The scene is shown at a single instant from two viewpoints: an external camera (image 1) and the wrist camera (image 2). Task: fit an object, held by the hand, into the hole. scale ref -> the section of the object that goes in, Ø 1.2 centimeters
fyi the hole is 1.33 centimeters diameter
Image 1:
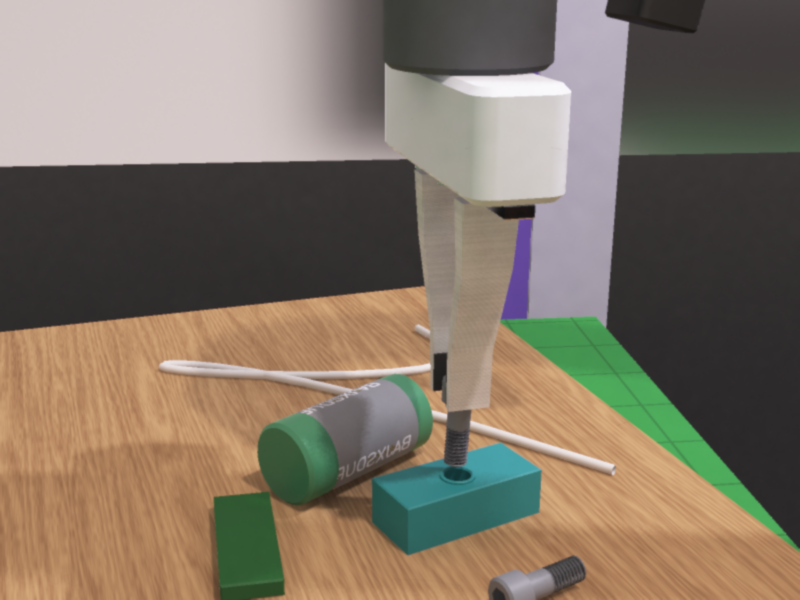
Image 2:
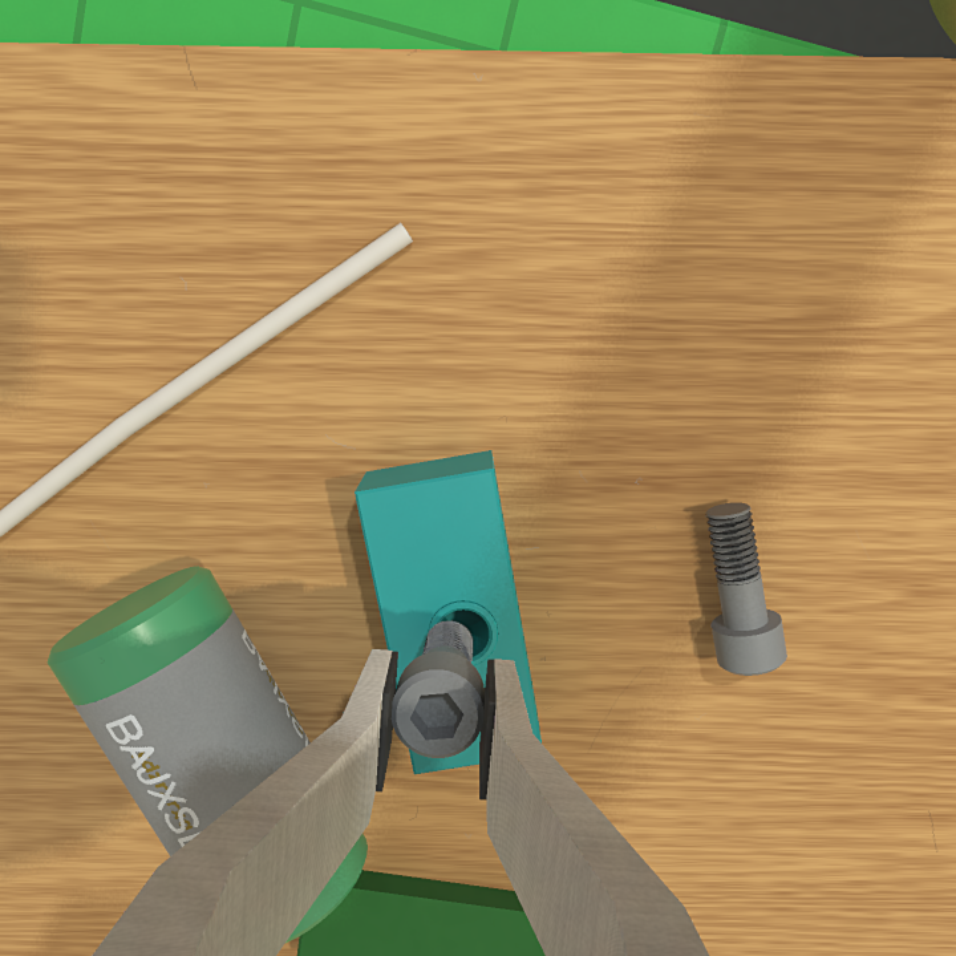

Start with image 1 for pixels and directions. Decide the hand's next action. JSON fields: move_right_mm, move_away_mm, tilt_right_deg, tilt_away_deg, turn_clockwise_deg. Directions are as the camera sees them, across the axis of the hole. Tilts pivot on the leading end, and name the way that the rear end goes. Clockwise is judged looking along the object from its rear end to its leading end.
{"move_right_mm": 1.3, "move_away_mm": -3.0, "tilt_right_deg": -3, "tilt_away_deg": -3, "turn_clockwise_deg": 0}
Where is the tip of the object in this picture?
(455, 462)
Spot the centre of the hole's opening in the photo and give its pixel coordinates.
(457, 473)
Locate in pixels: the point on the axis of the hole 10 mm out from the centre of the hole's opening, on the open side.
(458, 455)
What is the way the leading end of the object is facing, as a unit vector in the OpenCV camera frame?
[-0.06, 0.96, 0.28]
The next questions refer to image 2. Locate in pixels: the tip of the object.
(449, 643)
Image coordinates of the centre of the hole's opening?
(463, 635)
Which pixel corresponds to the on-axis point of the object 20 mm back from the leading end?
(444, 672)
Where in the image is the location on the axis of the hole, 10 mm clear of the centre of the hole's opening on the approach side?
(462, 651)
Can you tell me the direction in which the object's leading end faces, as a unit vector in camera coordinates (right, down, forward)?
[0.02, -0.14, 0.99]
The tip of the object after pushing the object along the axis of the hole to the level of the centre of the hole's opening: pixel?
(450, 635)
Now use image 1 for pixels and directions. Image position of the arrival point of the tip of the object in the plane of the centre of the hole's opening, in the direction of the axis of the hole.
(454, 470)
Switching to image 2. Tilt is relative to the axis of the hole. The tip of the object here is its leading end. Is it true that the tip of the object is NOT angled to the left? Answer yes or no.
yes
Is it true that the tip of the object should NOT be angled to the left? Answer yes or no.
no
